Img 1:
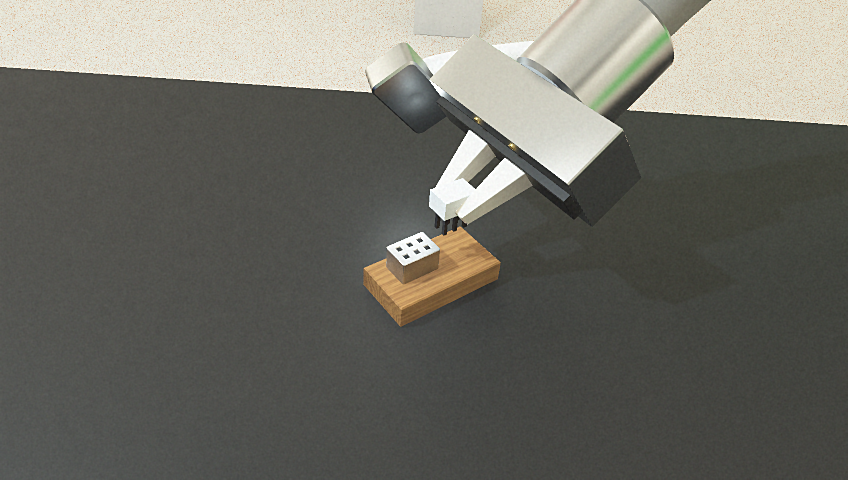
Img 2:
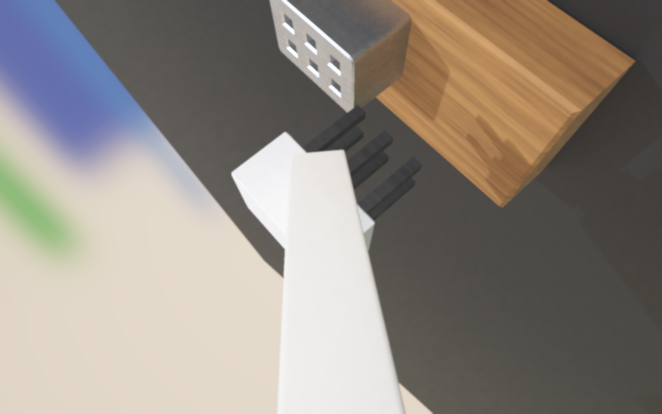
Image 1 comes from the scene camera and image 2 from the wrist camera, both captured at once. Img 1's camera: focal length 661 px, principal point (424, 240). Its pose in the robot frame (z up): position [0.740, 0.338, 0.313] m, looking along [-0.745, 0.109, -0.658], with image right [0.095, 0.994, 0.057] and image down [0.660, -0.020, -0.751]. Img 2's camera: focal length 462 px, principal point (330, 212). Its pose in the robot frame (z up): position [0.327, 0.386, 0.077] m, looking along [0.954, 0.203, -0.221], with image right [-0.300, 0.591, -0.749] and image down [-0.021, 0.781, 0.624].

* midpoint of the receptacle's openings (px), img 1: (413, 247)
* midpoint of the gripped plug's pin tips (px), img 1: (450, 226)
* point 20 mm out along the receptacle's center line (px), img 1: (415, 223)
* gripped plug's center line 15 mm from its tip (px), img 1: (452, 208)
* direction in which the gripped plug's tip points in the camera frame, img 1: [-0.06, 0.75, 0.66]
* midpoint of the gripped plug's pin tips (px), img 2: (386, 146)
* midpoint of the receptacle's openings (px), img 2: (311, 54)
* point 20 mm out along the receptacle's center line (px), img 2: (242, 104)
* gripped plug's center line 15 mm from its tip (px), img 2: (333, 190)
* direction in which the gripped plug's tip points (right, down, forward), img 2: [0.75, -0.62, 0.22]
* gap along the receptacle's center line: 4 mm
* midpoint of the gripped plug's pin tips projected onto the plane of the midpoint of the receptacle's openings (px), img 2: (401, 134)
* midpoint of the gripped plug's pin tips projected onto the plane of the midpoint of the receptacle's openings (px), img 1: (450, 231)

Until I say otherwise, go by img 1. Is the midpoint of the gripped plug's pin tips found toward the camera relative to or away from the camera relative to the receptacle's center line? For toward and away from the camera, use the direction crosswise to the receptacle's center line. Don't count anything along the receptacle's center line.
away

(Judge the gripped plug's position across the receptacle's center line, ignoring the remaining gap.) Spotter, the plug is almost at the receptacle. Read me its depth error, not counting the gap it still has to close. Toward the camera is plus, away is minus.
-19 mm

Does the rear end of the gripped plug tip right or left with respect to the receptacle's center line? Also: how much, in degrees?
0 deg

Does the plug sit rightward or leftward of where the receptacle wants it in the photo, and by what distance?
Rightward, 23 mm

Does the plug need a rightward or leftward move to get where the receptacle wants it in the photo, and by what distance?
Leftward, 23 mm
